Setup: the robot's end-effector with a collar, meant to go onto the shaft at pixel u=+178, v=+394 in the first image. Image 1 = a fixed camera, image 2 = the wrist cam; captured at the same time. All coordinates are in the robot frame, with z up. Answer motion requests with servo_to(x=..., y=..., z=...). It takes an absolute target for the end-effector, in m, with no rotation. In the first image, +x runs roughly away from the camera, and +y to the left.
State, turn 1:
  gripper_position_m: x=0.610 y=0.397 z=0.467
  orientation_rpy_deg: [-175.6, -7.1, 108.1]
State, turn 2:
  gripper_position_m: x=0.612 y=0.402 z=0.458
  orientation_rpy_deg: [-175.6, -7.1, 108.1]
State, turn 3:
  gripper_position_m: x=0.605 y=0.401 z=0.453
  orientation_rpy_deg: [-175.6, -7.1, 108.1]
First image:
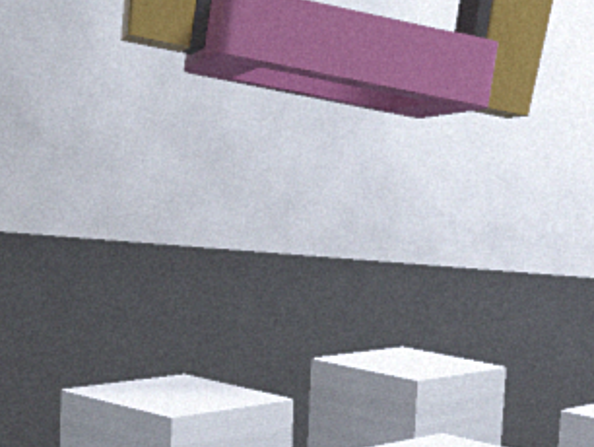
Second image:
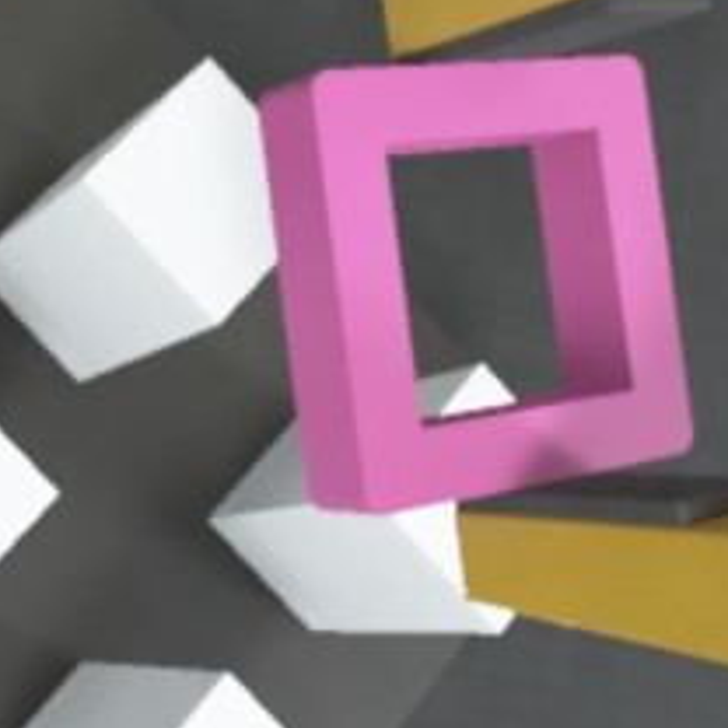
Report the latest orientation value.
[-175.6, -7.1, 108.1]

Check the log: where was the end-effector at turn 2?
x=0.612 y=0.402 z=0.458
